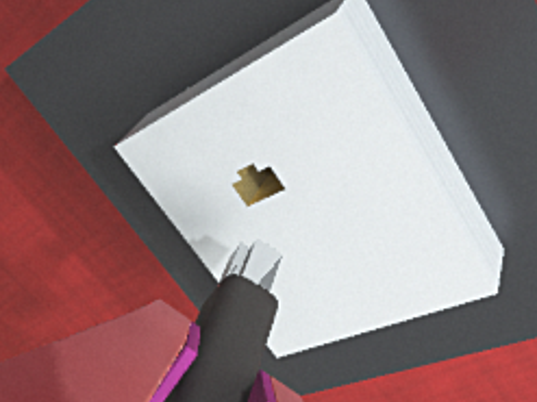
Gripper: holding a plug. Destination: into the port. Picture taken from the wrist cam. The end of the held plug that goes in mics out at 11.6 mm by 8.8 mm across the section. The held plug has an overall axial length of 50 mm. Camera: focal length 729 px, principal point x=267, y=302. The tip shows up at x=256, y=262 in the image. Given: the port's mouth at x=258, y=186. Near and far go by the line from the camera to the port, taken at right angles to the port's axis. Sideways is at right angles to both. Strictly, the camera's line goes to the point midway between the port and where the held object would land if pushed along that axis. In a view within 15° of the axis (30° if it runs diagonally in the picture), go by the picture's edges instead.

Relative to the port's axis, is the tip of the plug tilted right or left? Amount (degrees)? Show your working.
Tip at x=256, y=262
30 mm back along its center line: x=220, y=356
If it were straight, that would be at x=205, y=353
The difference has a component of 14.3 px right
At about 5.26 px/mm, that's 14.3 / 5.26 = 2.7 mm
Its rear end leans asin(2.7 / 30) = 5° that way, so its tip points left
So: 5° left
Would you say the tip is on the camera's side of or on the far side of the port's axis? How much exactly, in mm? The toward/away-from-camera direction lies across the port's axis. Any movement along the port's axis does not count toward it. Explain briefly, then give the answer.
Tip at x=256, y=262, port at x=258, y=186
Gap along the axis ≈ 18.1 mm
Pushed straight in, it lands at x=281, y=217
Its miss has a component of 14.2 px away from the camera
Scale that way ≈ 3.41 px/mm
Offset = 14.2 / 3.41 = 4.2 mm
So: 4.2 mm to the far side
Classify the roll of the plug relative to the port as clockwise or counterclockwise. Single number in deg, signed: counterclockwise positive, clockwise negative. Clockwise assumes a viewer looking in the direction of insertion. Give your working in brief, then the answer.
Across its tip, its midline runs from x=240, y=251 to x=273, y=272
Matched to the port, that would run from x=245, y=247 to x=268, y=276
So it's rolled about 23° counterclockwise
So: 23
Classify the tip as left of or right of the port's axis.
right
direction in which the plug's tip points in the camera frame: [0.22, -0.64, 0.74]
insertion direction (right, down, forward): [0.32, -0.62, 0.72]
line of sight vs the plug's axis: 40°
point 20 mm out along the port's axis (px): x=227, y=234
